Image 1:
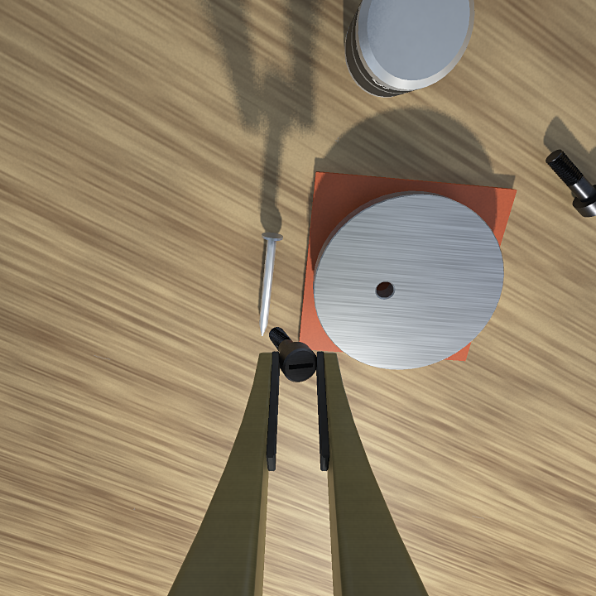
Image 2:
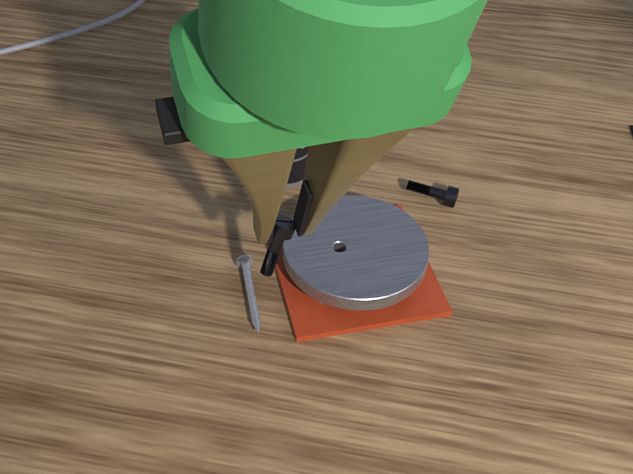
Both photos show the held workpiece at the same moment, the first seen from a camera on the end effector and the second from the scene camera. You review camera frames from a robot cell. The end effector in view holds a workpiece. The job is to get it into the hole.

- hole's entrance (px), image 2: [339, 246]

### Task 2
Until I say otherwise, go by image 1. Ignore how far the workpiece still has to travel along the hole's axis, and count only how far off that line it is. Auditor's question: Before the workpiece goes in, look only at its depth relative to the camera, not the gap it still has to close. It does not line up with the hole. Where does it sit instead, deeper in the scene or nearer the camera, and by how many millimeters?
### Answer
Deeper in the scene, 5.9 mm

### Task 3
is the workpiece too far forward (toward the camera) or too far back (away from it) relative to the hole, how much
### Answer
too far back, 5.9 mm
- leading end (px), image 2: [266, 272]
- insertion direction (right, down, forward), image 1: [0.00, -0.40, 0.92]
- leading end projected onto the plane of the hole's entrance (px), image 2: [266, 285]
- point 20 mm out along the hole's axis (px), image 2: [342, 216]
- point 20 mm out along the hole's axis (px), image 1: [397, 313]
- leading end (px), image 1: [276, 334]
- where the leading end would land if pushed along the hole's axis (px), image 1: [277, 323]

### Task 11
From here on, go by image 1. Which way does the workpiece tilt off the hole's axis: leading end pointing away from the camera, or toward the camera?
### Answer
away

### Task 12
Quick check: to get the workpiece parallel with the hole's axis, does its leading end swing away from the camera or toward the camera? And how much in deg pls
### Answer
toward, 4 degrees
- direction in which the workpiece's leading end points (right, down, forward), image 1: [-0.32, -0.26, 0.91]
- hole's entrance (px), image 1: [385, 290]
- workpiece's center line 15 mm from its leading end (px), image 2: [275, 245]

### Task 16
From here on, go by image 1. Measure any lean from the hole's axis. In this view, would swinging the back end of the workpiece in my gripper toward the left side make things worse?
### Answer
No

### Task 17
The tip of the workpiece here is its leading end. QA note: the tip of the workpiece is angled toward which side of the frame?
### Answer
Left
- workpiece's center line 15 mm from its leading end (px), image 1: [288, 349]

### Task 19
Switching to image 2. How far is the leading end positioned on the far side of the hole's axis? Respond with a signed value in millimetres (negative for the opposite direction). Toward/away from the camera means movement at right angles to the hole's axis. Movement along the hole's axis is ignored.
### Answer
-27.3

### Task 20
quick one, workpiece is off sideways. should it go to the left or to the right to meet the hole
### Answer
to the right

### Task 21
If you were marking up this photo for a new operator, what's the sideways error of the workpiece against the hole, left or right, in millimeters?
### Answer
Left, 33.3 mm
